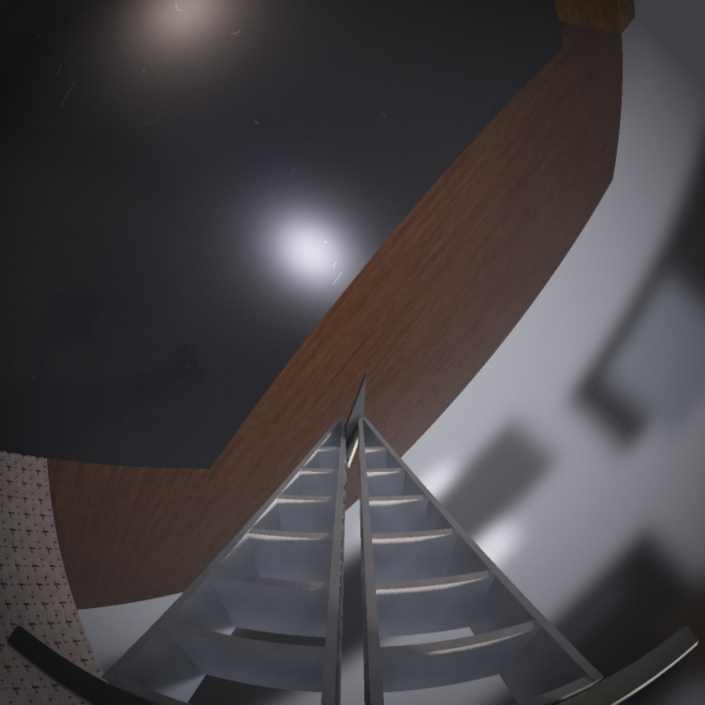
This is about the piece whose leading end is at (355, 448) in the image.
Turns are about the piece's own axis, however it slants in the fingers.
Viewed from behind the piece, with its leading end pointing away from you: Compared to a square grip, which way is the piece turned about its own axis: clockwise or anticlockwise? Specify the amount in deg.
clockwise, 19°
